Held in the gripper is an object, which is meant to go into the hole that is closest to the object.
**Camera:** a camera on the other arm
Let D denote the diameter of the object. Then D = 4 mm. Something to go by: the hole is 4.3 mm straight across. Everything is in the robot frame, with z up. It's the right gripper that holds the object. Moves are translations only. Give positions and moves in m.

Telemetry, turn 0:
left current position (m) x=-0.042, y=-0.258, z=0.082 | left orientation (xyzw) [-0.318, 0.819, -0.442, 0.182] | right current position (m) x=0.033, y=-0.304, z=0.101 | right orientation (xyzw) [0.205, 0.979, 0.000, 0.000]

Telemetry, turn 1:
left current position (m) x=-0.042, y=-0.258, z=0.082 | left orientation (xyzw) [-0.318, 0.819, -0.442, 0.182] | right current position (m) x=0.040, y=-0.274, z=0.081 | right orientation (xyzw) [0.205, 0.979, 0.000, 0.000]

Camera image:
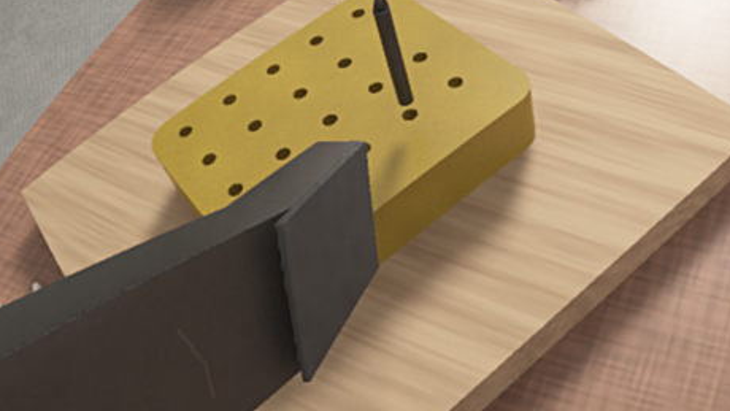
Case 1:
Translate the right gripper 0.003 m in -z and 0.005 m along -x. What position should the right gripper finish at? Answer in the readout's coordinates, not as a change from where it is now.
x=0.035, y=-0.274, z=0.078
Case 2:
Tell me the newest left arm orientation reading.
[-0.318, 0.819, -0.442, 0.182]
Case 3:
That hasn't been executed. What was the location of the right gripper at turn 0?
x=0.033, y=-0.304, z=0.101
